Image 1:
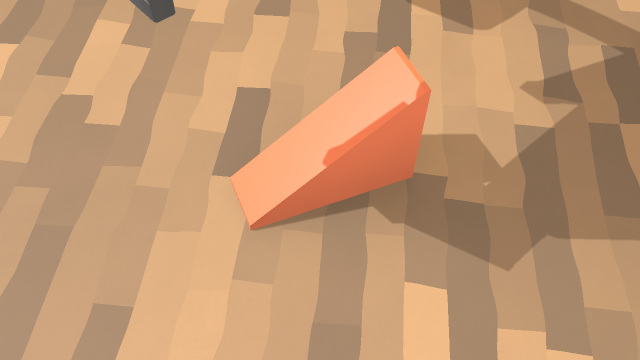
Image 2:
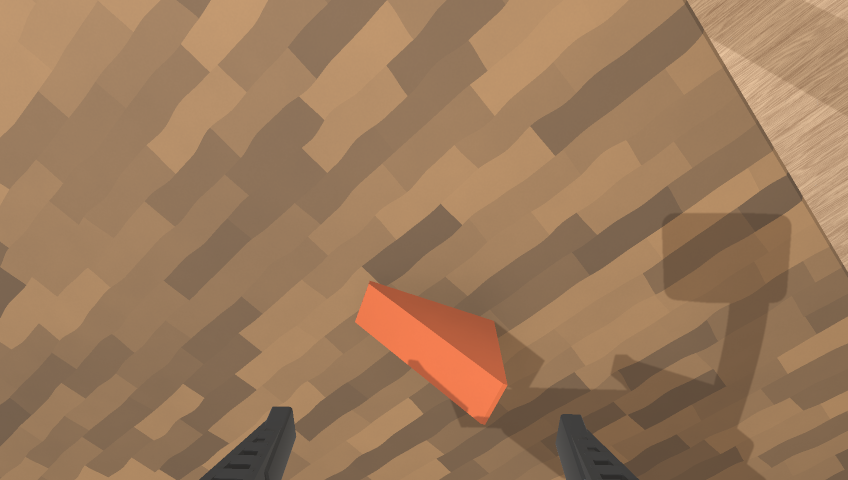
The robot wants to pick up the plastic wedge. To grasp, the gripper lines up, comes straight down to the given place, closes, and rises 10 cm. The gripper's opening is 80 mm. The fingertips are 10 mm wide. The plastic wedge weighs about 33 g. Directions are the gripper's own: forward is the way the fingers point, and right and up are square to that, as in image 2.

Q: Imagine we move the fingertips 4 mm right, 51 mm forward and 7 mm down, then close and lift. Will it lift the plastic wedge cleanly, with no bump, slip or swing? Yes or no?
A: No

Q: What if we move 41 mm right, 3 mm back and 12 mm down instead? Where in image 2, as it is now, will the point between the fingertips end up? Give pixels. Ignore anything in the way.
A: (558, 465)

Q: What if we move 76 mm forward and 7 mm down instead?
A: (428, 307)

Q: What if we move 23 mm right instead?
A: (500, 427)
